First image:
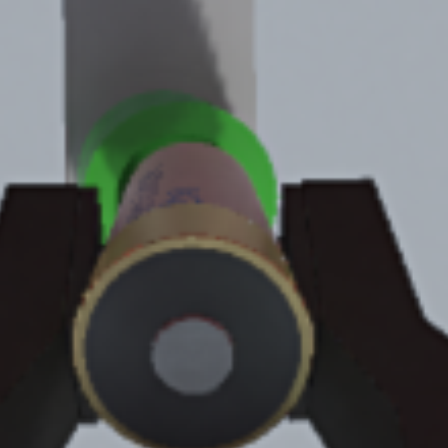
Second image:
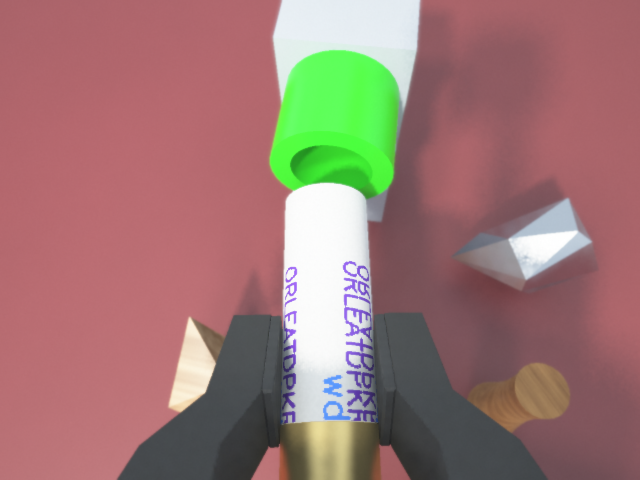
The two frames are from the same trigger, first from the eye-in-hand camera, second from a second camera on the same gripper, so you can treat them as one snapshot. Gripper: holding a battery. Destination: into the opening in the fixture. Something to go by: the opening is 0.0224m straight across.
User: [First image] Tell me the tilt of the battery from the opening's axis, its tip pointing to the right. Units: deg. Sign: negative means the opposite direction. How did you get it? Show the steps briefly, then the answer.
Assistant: Tip at (190, 207)
50 mm back along its center line: (191, 291)
If it were straight, that would be at (257, 295)
The difference has a component of 65.2 px to the left
At about 9.21 px/mm, that's 65.2 / 9.21 = 7.1 mm
Its back end leans asin(7.1 / 50) = 8° that way, so its tip points to the right
Final answer: +8
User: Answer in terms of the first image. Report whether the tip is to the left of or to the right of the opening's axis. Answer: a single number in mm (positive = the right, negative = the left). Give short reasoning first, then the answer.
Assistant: Tip at (190, 207), opening at (181, 200)
Gap along the axis ≈ 9.8 mm
Pushed straight in, it lands at (182, 196)
Its miss has a component of 0.7 px to the right
Scale that way ≈ 5.9 px/mm
Offset = 0.7 / 5.9 = 0.1 mm
Final answer: +0.1
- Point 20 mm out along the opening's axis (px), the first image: (199, 224)
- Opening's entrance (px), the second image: (331, 170)
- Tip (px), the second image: (326, 203)
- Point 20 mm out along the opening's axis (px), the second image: (321, 236)
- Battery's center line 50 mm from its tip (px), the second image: (329, 403)
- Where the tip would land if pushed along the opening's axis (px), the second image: (330, 172)
